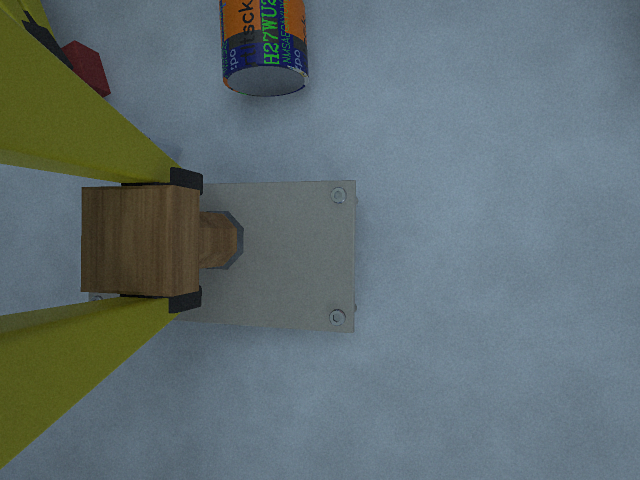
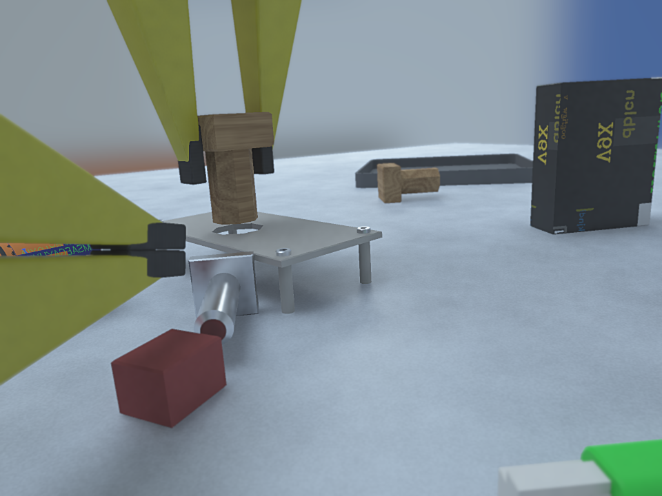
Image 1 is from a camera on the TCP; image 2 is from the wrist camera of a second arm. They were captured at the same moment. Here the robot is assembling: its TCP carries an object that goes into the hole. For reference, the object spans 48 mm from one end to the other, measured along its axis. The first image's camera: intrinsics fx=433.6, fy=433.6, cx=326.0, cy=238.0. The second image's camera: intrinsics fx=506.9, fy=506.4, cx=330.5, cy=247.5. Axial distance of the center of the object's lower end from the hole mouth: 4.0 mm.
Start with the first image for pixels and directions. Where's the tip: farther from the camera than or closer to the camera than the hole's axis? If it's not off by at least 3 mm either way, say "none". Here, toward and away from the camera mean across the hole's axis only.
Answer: none

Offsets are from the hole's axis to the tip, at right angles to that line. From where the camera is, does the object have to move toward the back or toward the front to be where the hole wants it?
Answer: back

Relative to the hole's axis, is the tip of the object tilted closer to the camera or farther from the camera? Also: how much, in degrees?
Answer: 0°

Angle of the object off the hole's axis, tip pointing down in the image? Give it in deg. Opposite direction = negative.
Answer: 0

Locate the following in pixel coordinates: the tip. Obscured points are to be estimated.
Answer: (213, 239)

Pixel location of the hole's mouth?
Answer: (217, 240)

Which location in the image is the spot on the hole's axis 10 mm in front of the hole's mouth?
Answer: (203, 240)

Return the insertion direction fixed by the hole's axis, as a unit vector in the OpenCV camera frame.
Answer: [0.26, 0.00, 0.96]

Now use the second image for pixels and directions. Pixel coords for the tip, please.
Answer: (235, 220)

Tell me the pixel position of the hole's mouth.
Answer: (237, 228)

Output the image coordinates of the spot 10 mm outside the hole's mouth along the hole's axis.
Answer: (235, 207)

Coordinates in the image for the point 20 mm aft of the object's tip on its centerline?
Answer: (231, 177)

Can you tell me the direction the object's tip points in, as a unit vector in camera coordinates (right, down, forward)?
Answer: [0.05, 0.97, 0.25]

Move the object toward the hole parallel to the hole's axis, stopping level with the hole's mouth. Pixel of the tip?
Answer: (236, 228)

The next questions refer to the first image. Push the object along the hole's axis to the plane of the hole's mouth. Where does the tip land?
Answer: (219, 239)
